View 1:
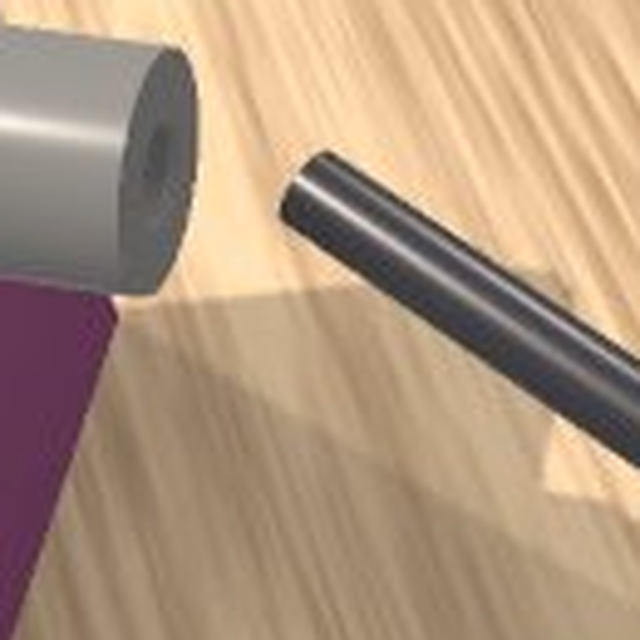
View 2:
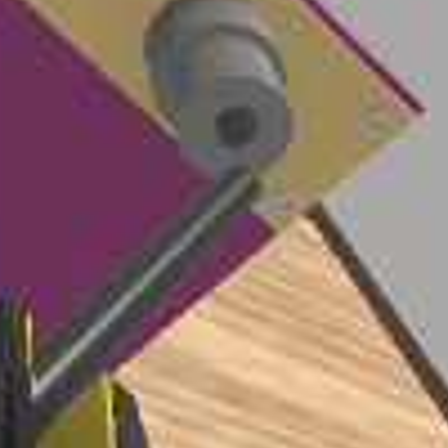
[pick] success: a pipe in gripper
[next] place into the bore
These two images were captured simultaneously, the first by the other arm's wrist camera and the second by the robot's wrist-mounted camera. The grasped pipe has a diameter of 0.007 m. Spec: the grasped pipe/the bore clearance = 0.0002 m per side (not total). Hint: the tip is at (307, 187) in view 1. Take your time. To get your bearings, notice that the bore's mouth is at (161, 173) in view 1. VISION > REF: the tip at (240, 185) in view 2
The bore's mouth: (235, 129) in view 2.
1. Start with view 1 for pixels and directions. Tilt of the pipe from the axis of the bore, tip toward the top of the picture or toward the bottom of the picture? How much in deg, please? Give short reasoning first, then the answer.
Tip at (307, 187)
20 mm back along its center line: (506, 323)
If it were straight, that would be at (552, 221)
The difference has a component of 106.5 px toward the bottom of the picture
At about 12.71 px/mm, that's 106.5 / 12.71 = 8.4 mm
Its back end leans asin(8.4 / 20) = 25° that way, so its tip points toward the top of the picture
Final answer: 25° up
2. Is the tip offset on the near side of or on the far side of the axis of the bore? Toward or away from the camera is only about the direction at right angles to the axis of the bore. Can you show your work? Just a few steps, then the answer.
View 1: tip at (307, 187), bore at (161, 173)
View 2: tip at (240, 185), bore at (235, 129)
Let g be the gap along the axis, d the offset away from view 1's camera, and s the offset downward in view 1
s ≈ -0.5 mm
In view 1 it looks 11.5 mm out along the axis: 0.96 g + 0.29 d = 11.5
In view 2 it looks 8.9 mm out along the axis: 0.48 g + 0.75 d - 0.46 s = 8.9
Solving: g = 10.5 mm, d = 4.8 mm
Final answer: Far side
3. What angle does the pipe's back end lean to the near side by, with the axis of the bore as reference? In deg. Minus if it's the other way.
+11
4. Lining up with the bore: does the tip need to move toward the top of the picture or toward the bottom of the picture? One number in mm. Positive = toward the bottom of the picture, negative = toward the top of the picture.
+0.5
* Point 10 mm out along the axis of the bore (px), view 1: (285, 190)
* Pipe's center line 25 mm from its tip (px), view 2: (204, 221)
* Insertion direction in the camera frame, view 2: [-0.04, -0.34, 0.94]
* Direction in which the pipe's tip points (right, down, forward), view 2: [0.34, -0.06, 0.94]
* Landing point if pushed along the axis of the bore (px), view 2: (230, 154)
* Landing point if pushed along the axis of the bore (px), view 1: (179, 169)
